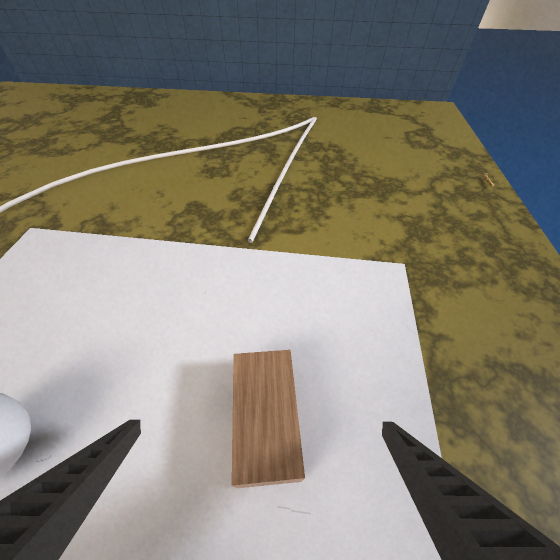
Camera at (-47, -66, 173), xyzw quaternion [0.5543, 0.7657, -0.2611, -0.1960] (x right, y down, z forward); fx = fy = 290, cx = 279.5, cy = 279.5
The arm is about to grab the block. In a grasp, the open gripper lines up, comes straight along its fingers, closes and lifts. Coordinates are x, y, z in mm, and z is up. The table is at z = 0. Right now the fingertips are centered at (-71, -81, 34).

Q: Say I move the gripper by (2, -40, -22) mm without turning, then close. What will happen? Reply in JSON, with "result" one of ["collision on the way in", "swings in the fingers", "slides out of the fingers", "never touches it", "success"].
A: {"result": "collision on the way in"}

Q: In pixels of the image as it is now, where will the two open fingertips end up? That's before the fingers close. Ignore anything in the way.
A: (86, 413) and (291, 414)
